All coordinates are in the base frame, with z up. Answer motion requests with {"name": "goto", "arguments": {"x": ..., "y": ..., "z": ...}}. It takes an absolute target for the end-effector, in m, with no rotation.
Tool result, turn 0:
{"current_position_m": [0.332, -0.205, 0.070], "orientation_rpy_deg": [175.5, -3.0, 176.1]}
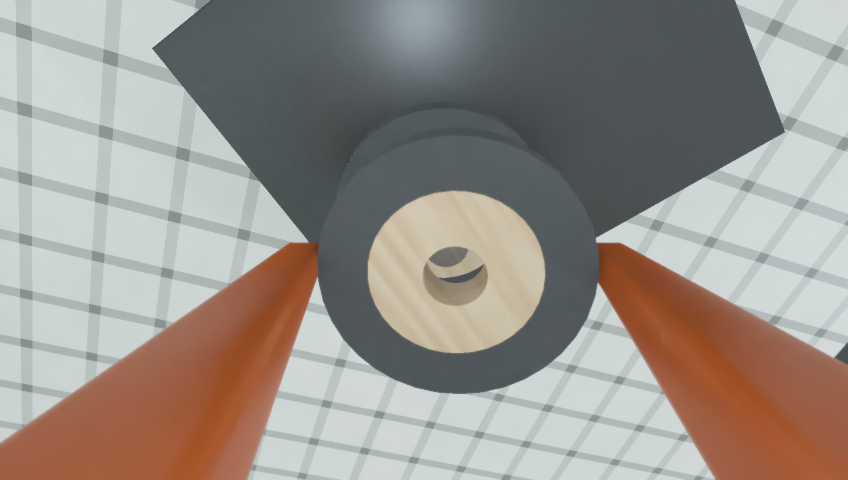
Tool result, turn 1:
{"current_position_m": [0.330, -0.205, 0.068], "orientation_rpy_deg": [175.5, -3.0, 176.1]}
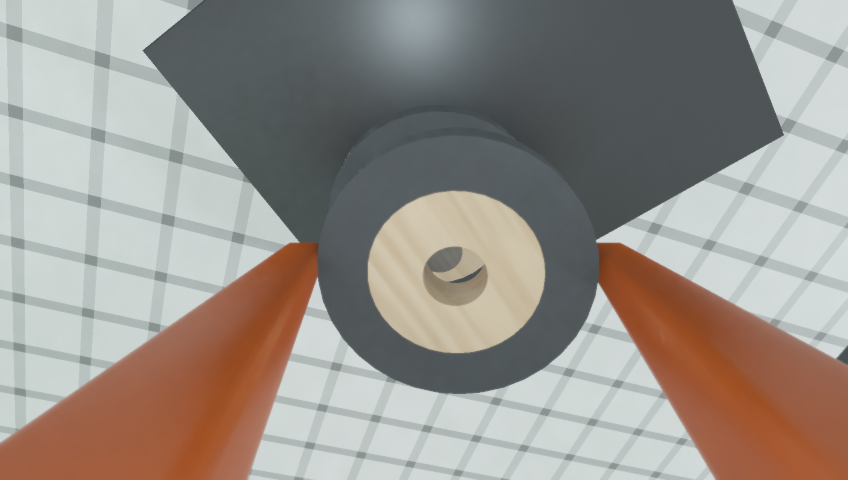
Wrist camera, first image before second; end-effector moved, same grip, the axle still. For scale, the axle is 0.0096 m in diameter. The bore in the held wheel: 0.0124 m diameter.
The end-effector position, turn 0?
[0.332, -0.205, 0.070]
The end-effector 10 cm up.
{"name": "goto", "arguments": {"x": 0.330, "y": -0.205, "z": 0.168}}
